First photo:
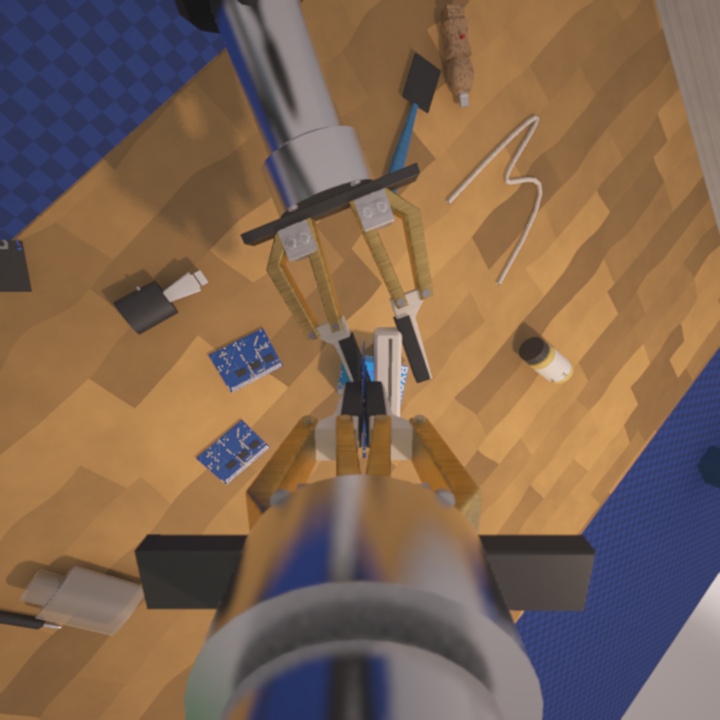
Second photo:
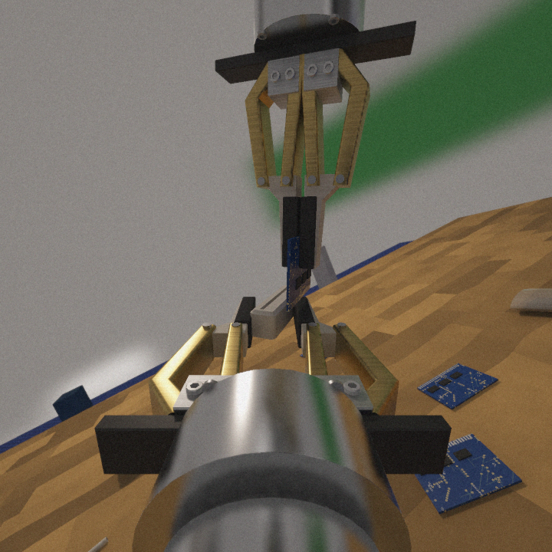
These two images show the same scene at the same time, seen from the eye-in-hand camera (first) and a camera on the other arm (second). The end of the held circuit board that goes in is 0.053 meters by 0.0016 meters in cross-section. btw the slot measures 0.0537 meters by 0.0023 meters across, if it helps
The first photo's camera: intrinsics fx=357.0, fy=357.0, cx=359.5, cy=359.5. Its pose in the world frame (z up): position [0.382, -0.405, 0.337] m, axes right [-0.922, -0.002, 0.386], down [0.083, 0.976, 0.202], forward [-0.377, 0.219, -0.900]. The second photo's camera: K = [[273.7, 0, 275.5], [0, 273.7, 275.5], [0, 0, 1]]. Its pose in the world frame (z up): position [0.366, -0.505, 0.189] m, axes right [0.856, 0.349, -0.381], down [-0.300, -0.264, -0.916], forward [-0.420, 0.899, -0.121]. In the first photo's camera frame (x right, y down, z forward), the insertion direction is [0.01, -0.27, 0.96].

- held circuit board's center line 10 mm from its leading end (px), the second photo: [300, 283]
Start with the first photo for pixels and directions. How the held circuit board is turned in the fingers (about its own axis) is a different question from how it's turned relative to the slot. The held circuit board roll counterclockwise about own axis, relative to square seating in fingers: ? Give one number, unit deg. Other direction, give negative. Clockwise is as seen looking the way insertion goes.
0
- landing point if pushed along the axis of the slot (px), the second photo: [299, 298]
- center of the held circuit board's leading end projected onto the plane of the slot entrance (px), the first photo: [364, 382]
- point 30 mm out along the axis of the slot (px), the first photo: [393, 401]
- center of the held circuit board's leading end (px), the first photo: [364, 382]
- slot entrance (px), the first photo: [390, 382]
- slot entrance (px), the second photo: [277, 296]
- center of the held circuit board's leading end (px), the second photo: [299, 298]
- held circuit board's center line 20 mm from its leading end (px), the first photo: [363, 394]
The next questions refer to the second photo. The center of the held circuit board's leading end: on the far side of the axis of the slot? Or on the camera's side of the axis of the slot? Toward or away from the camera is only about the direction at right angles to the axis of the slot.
camera's side
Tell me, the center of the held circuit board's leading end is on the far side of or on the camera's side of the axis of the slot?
camera's side
